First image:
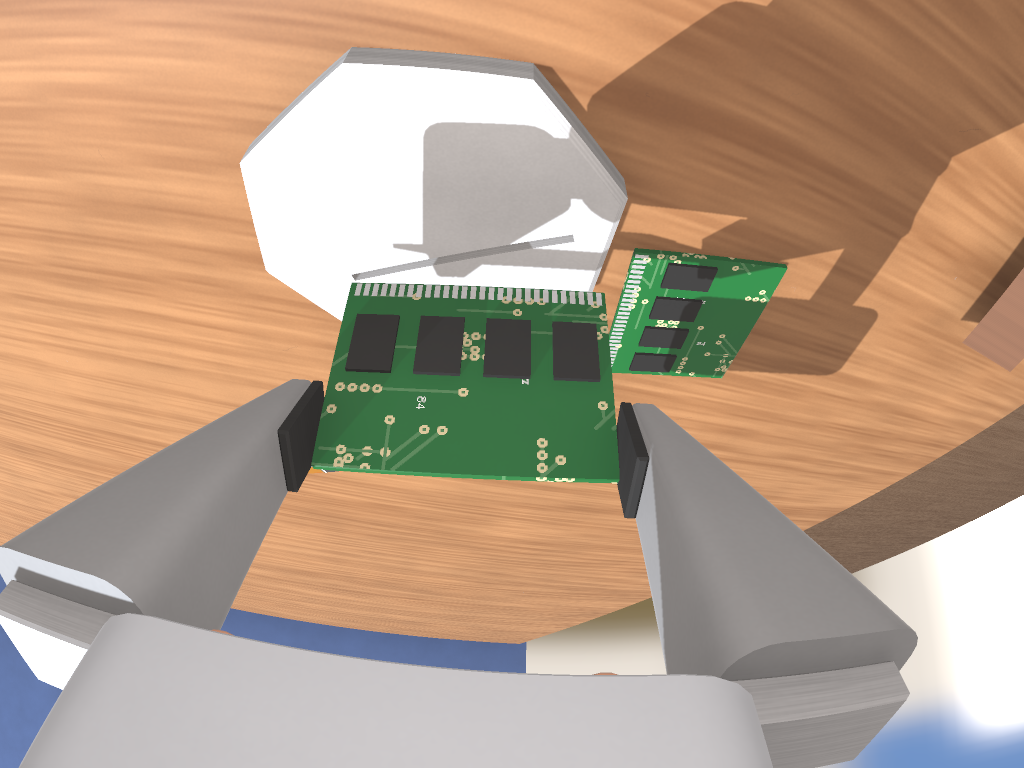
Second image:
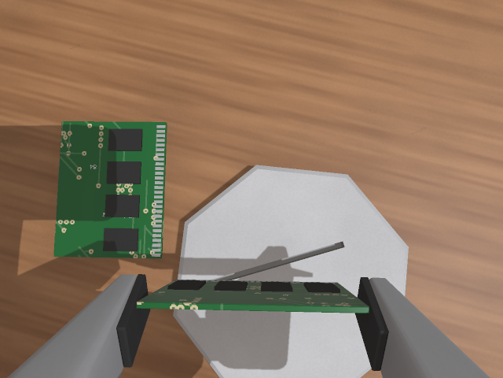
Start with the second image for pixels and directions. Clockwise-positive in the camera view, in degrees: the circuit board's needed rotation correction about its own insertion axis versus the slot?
-17°

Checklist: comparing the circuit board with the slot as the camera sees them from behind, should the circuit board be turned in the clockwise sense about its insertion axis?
No

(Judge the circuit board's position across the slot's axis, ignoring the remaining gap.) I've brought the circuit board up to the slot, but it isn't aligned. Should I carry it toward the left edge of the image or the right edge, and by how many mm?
The right edge, 5.9 mm

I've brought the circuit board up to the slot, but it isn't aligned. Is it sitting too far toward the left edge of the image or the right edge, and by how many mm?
The left edge, 5.9 mm

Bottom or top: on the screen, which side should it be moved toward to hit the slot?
top
